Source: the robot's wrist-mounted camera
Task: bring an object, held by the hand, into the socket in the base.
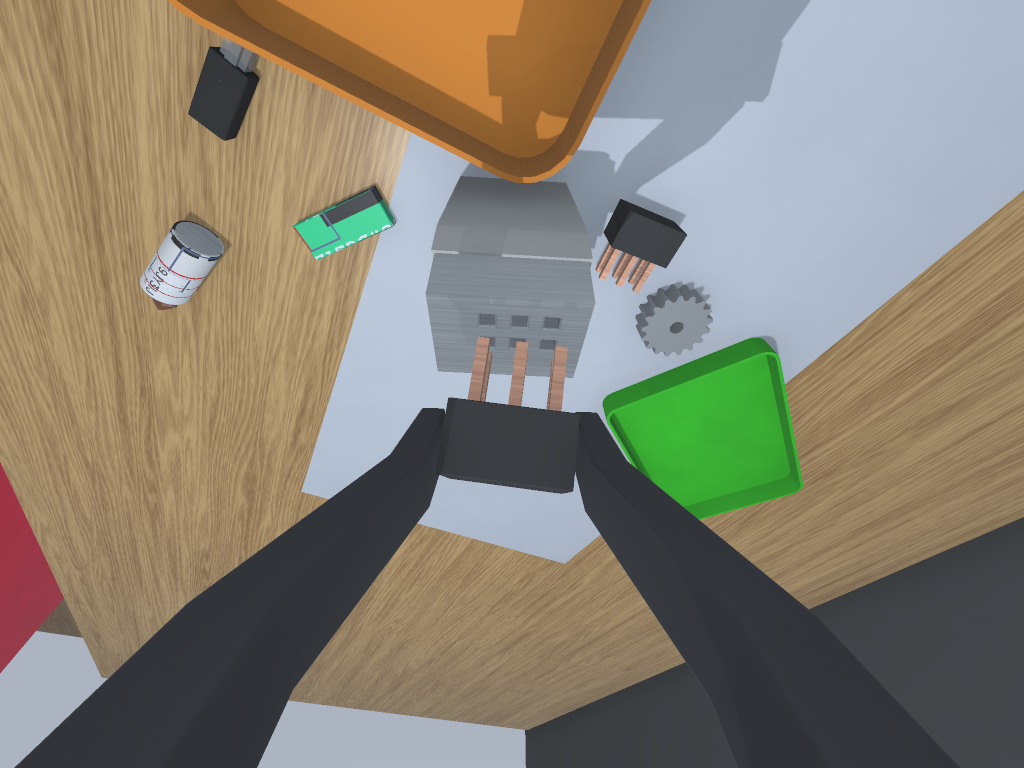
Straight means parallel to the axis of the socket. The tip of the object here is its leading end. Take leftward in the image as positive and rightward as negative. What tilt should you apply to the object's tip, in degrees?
7°
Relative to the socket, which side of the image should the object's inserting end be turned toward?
Left
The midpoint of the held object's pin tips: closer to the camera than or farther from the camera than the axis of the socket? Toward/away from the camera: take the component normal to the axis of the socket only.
Closer
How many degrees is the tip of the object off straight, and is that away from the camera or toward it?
20°, toward the camera
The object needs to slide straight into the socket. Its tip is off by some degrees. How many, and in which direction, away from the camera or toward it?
20 degrees, toward the camera.
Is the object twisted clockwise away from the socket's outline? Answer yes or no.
No
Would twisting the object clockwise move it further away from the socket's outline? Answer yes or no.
No
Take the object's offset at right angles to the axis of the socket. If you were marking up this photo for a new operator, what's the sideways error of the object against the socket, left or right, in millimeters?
Right, 1.4 mm
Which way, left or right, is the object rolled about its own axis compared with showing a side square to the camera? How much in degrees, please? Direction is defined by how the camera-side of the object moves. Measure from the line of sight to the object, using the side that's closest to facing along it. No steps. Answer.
2° left
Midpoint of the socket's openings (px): (518, 334)
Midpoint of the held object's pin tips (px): (522, 351)
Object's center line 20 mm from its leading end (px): (514, 411)
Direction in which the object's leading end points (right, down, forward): [0.13, -0.95, 0.28]
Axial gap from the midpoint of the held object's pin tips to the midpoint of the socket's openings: 20.1 mm
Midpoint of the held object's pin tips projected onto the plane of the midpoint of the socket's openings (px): (522, 308)
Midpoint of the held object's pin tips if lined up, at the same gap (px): (518, 376)
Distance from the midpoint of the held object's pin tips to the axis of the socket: 13.3 mm
